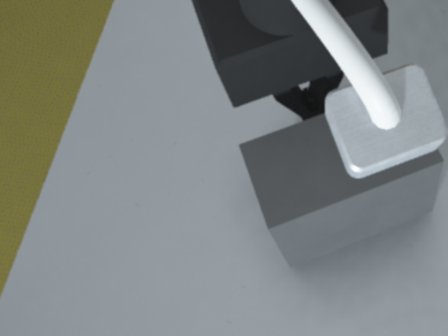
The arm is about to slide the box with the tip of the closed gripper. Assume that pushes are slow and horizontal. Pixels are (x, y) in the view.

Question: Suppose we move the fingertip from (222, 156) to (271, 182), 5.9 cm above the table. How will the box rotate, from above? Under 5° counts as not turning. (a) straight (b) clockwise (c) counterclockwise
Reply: c
